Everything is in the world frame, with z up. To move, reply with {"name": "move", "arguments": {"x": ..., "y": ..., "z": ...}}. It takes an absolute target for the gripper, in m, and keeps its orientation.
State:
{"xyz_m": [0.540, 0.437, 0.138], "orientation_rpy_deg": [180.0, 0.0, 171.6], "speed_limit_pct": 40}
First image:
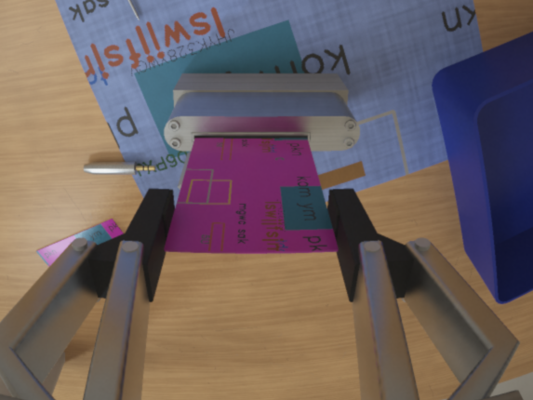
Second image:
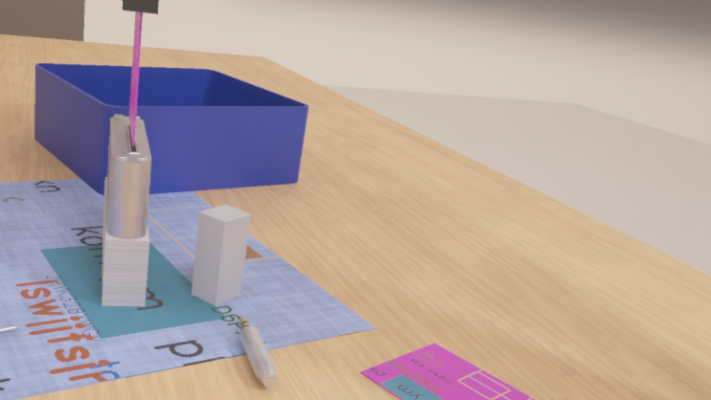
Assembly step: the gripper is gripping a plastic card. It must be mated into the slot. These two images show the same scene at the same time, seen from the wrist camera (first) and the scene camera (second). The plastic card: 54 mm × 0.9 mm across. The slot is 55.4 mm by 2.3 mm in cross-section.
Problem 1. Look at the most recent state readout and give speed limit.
40%
